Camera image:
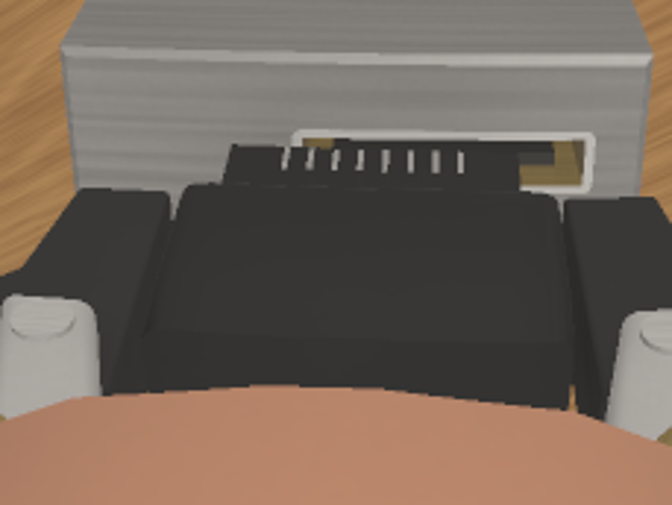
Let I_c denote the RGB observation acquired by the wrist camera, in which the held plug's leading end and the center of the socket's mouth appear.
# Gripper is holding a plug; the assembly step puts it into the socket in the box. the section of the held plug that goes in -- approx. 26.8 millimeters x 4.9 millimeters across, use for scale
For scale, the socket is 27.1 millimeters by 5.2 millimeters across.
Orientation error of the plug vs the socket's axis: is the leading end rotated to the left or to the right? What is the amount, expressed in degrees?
Right, 1°
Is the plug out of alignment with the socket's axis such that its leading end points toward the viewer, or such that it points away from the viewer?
Toward
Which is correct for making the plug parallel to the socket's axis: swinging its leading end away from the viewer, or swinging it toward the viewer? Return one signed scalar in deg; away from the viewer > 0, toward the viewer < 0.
3
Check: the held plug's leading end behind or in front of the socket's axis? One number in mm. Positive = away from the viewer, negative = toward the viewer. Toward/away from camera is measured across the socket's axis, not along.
-0.4
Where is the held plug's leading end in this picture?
(374, 169)
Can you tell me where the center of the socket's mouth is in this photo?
(443, 163)
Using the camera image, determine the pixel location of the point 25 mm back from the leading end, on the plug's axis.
(359, 343)
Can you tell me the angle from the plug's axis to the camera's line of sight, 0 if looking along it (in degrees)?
34°
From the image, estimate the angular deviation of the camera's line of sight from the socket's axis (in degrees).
30°
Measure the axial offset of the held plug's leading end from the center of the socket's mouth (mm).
2.0 mm
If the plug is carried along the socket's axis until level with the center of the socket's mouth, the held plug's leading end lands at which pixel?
(374, 158)
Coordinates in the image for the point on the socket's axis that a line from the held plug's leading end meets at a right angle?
(444, 173)
